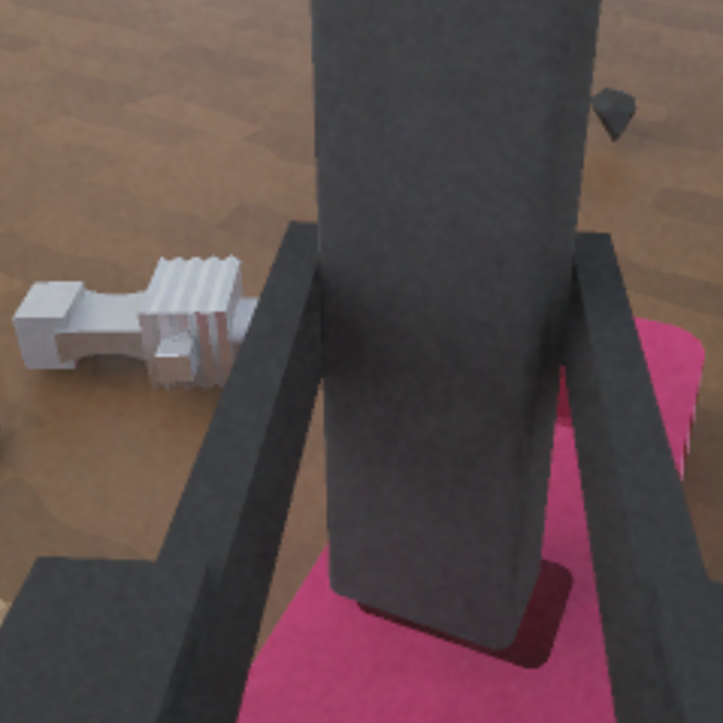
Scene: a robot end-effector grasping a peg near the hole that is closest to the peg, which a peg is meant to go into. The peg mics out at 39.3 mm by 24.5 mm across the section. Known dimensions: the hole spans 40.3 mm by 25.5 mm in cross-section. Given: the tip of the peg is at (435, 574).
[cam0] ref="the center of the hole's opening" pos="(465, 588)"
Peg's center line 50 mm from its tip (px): (443, 377)
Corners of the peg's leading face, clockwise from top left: (374, 506), (544, 559), (508, 654), (322, 589)
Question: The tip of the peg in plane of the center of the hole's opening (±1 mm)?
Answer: Yes
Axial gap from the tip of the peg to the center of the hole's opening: 0.9 mm
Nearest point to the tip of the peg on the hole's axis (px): (466, 585)
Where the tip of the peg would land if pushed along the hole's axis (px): (435, 577)
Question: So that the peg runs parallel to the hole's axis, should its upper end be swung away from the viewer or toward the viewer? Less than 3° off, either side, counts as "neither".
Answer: neither
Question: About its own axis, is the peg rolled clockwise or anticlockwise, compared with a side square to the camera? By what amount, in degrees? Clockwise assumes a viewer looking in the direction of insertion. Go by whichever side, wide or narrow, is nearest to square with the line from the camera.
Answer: Clockwise, 20°
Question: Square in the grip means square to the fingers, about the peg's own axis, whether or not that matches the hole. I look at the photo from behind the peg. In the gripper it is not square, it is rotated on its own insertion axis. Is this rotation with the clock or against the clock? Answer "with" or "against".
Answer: with
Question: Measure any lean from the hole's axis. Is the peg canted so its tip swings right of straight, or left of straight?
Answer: Left
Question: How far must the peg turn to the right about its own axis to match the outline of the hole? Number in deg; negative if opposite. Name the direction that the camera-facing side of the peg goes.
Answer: 0
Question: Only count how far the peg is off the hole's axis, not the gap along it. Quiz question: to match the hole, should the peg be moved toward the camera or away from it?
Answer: Toward it
